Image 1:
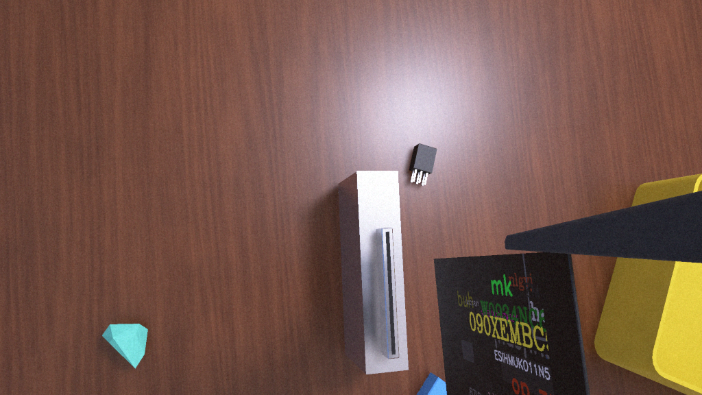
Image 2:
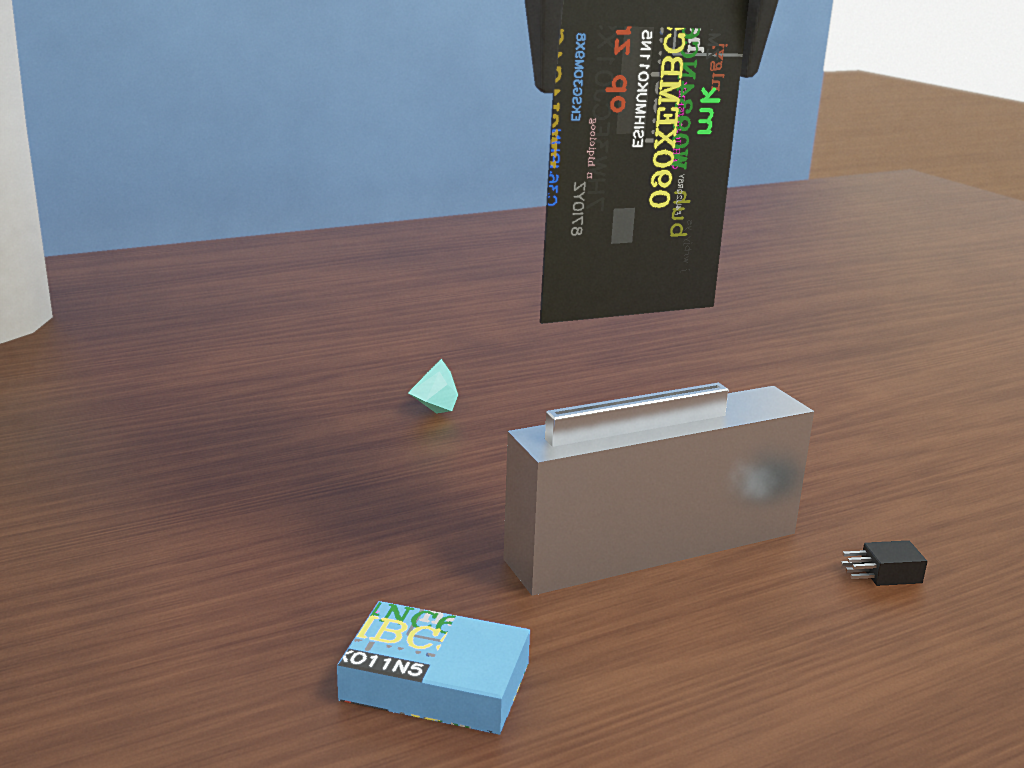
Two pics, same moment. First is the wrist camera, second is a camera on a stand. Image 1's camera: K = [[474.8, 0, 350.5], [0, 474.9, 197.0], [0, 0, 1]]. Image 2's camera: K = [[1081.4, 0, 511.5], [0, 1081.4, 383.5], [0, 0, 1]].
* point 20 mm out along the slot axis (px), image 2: [645, 335]
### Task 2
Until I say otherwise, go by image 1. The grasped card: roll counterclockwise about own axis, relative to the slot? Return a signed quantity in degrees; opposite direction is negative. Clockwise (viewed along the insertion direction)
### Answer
+1
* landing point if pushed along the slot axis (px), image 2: [621, 419]
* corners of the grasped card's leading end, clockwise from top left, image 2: [544, 322], [707, 306], [709, 307], [545, 323]
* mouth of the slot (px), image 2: [640, 399]
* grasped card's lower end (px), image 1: [441, 328]
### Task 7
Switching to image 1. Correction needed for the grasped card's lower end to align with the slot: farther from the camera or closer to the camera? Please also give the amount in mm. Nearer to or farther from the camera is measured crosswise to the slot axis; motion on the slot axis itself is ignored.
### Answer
closer, 14 mm
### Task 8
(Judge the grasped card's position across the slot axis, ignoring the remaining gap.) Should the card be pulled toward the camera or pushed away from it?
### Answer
pulled
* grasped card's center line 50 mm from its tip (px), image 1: [504, 348]
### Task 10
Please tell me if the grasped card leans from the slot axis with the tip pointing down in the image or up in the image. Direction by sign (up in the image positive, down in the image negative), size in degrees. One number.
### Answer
-1
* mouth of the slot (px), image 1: [390, 292]
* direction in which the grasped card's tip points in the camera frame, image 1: [-0.18, 0.15, 0.97]
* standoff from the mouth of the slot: 31 mm
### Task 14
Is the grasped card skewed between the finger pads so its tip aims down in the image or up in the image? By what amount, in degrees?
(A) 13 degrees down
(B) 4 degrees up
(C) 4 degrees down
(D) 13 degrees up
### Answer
C
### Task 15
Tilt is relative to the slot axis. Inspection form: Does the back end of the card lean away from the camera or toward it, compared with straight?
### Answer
The back end leans 3° toward the camera.
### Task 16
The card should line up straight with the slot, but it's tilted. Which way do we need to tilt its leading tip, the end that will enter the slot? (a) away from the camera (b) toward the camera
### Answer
b
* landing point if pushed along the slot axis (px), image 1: [412, 317]
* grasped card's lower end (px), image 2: [629, 314]
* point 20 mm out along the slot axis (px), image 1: [405, 296]
